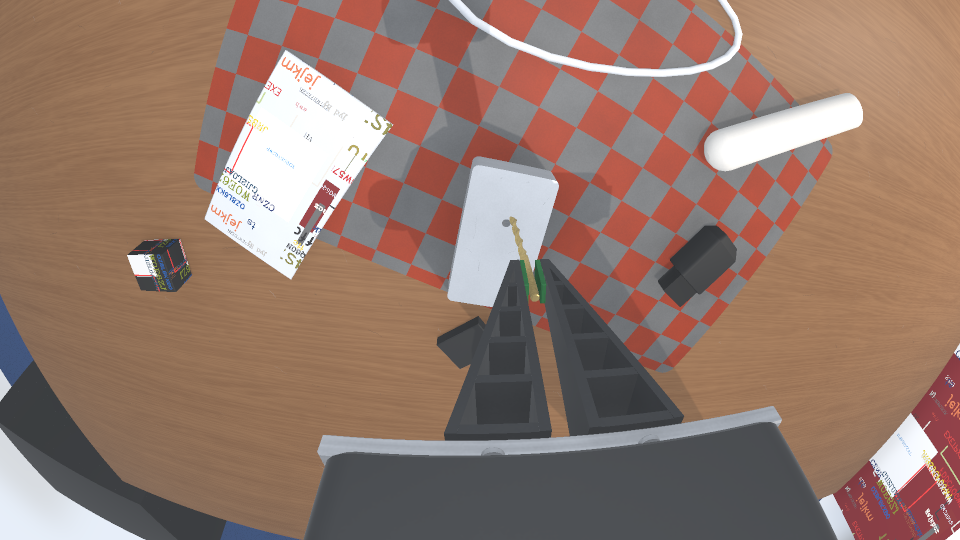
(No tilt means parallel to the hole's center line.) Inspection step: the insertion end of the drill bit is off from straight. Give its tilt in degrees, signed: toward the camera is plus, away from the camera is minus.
7°

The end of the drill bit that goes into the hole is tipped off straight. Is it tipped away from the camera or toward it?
toward

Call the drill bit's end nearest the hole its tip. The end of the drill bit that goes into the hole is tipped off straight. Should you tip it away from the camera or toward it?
away

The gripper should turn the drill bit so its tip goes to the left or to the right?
So the tip goes to the right.

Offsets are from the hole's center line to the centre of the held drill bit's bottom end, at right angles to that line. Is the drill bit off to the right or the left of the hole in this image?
The right

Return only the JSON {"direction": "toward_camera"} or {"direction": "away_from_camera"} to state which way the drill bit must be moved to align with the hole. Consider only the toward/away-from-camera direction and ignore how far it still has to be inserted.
{"direction": "away_from_camera"}

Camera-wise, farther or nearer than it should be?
Nearer
